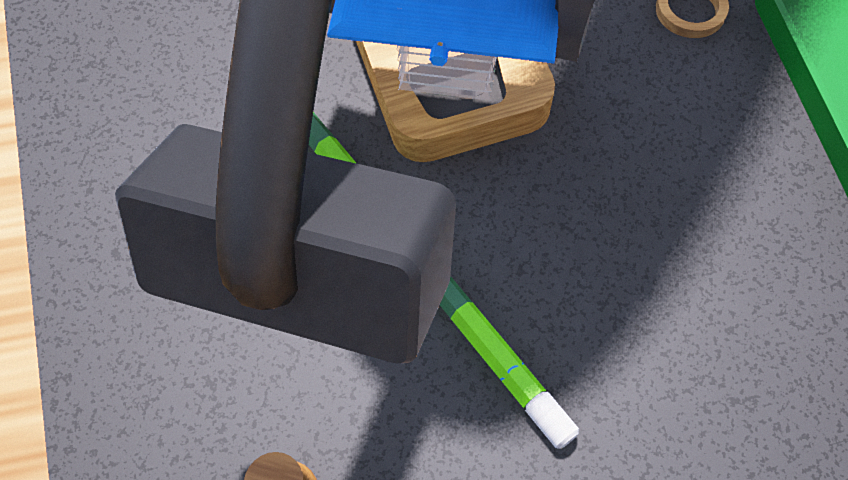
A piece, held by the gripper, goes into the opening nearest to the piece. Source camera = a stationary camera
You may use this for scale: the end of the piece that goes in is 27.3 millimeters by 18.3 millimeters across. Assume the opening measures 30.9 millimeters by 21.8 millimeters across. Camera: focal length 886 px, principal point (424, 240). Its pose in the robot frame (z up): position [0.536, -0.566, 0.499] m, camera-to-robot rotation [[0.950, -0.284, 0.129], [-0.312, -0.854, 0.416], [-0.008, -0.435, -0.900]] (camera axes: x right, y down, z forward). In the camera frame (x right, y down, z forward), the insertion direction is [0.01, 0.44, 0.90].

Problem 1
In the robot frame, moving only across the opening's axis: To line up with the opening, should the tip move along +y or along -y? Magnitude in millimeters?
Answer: +y, 3 mm
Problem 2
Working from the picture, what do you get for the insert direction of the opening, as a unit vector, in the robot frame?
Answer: [0.00, 0.00, -1.00]
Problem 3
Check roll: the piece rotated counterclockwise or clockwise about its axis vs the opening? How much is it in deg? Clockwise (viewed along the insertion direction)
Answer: Clockwise, 27°
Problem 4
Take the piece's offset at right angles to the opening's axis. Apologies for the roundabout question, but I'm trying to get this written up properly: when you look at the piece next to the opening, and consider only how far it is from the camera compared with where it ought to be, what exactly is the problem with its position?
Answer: It's too close to the camera
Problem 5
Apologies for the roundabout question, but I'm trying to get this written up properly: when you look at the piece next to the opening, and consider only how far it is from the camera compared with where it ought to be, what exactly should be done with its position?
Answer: Move it farther from the camera
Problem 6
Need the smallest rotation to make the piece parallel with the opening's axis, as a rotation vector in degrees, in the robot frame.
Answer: [0, 0, 0]
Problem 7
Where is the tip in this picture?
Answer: (449, 77)
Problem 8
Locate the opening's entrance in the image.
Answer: (459, 83)
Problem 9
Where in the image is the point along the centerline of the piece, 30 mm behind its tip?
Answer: (451, 13)
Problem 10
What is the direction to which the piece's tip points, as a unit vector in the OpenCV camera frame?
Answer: [0.01, 0.44, 0.90]
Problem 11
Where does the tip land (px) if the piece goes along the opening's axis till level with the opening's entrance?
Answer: (449, 94)
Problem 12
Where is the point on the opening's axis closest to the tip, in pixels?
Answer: (459, 67)
